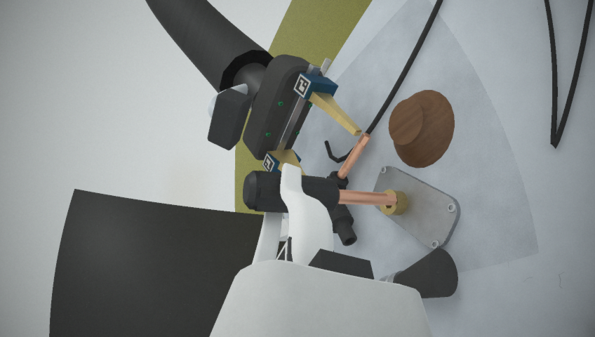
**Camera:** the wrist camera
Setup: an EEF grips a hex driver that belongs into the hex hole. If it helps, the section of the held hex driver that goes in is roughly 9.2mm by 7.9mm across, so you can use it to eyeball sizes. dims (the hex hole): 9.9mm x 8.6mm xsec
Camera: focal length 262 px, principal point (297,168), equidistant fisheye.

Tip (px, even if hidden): (393,199)
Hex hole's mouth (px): (388,202)
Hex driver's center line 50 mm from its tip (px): (337,196)
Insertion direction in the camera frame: [0.90, 0.15, 0.41]
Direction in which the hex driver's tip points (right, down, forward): [0.91, 0.11, 0.40]
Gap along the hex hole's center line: 2 mm
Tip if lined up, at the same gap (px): (386,201)
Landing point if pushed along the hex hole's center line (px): (395,199)
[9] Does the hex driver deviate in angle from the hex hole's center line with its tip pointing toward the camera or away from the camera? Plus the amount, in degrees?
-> 0 degrees
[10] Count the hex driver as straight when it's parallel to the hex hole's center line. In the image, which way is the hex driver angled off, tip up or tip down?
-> Tip up
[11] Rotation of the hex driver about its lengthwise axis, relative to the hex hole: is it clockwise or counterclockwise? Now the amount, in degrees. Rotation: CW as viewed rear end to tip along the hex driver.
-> Can't tell exactly from this view: probably between 30 degrees clockwise and 2 degrees clockwise. I'd look again from closer, or from another side.
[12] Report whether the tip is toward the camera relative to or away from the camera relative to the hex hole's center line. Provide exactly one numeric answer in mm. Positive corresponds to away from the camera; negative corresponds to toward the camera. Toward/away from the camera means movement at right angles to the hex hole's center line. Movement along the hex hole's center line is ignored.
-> -7
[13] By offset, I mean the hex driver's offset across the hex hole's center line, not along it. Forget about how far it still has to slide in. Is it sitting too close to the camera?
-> Yes
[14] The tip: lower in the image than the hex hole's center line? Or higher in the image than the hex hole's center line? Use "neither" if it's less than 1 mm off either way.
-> Higher
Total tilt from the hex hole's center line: 2 degrees
